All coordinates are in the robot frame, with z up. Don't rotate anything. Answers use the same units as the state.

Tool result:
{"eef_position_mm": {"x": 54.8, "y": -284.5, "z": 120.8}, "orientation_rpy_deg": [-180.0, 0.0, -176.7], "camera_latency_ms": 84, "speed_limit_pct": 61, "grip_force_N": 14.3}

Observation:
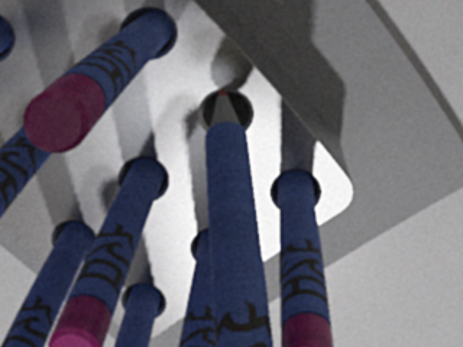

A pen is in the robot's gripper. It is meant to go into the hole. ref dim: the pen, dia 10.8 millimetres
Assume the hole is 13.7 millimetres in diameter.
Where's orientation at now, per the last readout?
[-180.0, 0.0, -176.7]
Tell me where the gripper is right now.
{"x": 54.8, "y": -284.5, "z": 120.8}
